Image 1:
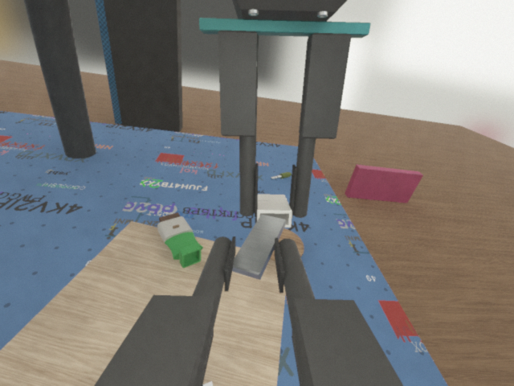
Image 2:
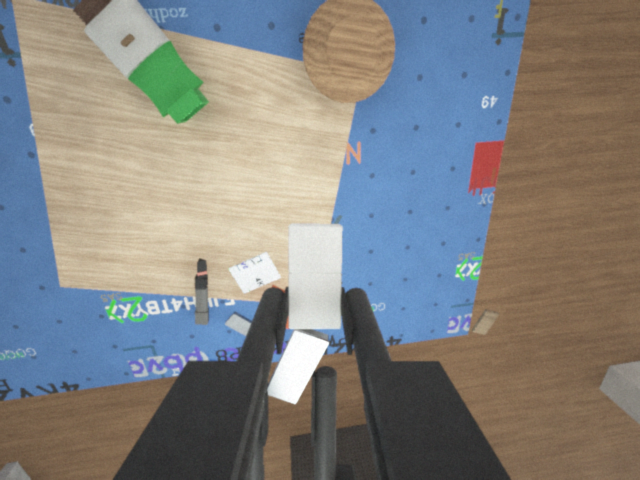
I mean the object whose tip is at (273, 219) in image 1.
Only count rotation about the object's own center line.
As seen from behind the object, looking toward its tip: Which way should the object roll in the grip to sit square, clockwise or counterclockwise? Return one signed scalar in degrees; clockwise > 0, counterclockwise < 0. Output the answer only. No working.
+4

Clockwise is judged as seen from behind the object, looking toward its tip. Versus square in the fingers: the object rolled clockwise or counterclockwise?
counterclockwise

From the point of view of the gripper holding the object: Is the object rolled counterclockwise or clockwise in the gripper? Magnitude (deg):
4 deg counterclockwise
